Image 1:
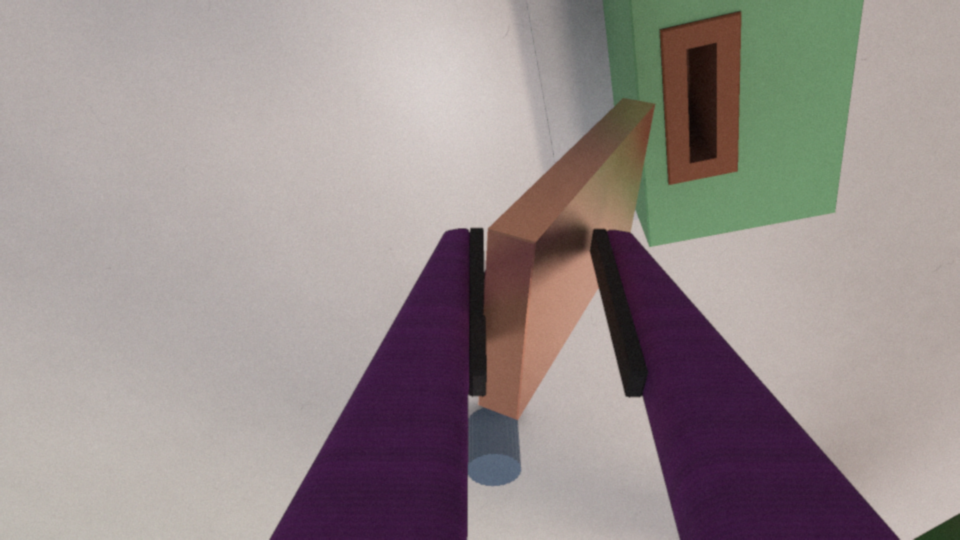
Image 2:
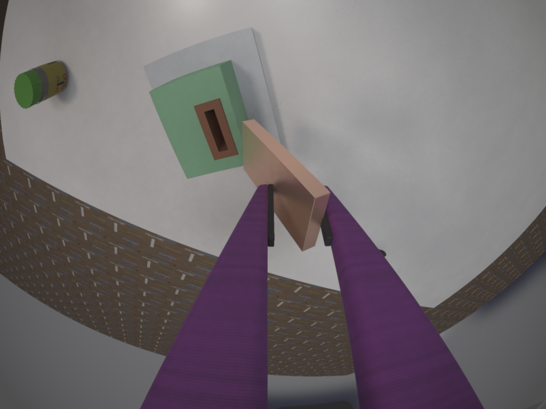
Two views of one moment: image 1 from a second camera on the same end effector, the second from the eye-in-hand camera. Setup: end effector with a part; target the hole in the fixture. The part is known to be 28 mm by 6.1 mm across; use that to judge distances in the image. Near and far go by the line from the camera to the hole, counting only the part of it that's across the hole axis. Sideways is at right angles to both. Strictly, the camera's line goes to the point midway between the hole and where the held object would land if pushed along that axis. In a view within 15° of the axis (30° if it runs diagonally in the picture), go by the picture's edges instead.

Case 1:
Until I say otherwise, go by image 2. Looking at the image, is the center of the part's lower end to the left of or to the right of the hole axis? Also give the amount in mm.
19.5 mm right
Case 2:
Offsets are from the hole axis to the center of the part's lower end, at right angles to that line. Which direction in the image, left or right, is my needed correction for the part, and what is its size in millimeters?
Left, 19.5 mm
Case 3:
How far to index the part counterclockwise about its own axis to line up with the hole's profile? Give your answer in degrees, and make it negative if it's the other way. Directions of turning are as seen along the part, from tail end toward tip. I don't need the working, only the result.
14.1
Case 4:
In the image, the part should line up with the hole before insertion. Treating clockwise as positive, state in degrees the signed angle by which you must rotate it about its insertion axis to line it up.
-14.1°
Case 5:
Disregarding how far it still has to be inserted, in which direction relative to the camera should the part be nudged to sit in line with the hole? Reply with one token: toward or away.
away
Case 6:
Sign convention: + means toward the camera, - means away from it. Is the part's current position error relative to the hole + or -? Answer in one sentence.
The error is +.
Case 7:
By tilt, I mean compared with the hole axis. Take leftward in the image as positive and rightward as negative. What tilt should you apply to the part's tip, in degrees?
-27.0°
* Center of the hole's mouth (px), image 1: (702, 106)
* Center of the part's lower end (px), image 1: (626, 170)
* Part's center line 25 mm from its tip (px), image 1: (587, 222)
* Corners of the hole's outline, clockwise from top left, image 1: (686, 49), (716, 42), (716, 158), (689, 163)
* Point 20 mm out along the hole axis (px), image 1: (730, 147)
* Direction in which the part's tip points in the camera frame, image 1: [0.44, -0.47, 0.77]
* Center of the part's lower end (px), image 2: (248, 145)
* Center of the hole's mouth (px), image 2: (216, 131)
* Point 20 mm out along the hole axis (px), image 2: (209, 144)
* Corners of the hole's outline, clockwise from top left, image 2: (204, 111), (213, 108), (228, 149), (218, 152)
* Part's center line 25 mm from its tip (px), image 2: (270, 171)
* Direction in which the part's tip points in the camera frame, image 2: [-0.46, -0.62, 0.63]
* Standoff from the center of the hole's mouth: 26.2 mm
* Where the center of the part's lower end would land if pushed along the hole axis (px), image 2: (251, 127)
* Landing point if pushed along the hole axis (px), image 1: (605, 114)
